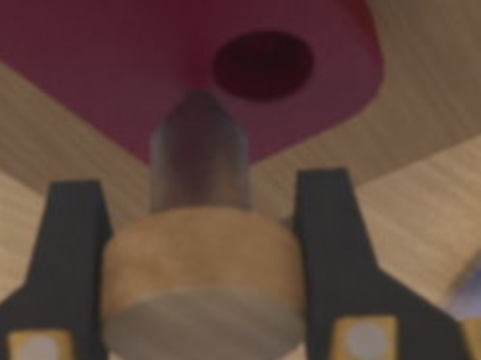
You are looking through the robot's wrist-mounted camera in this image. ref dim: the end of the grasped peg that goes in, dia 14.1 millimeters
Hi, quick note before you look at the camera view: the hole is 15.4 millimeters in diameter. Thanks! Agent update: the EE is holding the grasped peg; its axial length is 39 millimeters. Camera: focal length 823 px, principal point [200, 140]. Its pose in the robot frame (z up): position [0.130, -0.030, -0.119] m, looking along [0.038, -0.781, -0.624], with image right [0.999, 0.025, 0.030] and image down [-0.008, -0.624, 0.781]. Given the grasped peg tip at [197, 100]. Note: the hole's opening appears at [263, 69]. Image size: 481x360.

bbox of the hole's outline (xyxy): [212, 32, 313, 103]
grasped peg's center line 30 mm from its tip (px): [202, 276]
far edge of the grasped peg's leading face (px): [199, 111]
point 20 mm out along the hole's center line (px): [274, 176]
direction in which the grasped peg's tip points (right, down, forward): [-0.02, -0.79, 0.61]
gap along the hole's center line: 2.3 mm
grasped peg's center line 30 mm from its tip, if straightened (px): [204, 274]
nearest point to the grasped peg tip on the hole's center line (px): [264, 80]
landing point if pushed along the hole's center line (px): [197, 89]
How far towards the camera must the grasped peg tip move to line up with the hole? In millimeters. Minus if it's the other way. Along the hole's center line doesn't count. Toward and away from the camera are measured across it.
+3.4
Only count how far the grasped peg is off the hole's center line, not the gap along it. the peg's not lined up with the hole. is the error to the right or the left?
to the left
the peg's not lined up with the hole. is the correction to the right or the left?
to the right
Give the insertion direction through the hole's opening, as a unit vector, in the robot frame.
[0.00, 0.00, -1.00]
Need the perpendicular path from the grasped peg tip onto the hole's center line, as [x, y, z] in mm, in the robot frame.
[9.8, 4.4, 0.0]
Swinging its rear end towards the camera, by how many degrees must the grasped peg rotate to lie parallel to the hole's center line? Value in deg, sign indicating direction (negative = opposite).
+1
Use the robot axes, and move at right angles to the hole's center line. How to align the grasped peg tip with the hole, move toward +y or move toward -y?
+y
